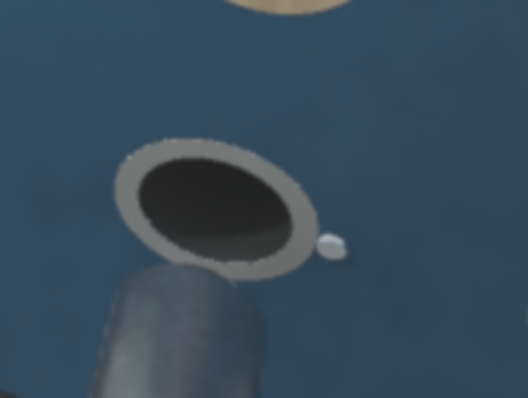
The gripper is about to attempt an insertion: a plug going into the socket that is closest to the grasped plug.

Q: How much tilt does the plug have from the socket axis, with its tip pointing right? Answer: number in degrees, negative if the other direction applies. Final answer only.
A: -1
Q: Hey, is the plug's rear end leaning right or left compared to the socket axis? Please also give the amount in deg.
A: 1° right
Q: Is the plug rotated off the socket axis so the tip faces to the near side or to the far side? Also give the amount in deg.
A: 3° to the far side
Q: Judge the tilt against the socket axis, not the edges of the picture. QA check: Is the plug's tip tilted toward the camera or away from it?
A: The tip is tilted 3° away from the camera.
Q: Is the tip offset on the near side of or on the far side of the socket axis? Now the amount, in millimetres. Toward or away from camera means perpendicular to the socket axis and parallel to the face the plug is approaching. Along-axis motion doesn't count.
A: 0.1 mm to the far side
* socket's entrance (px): [214, 211]
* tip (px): [193, 300]
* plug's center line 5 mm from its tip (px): [181, 365]
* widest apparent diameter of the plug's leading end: 111 px
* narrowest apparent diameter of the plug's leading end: 69 px
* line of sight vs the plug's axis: 53°
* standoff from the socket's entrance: 7.5 mm
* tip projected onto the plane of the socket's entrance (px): [212, 212]
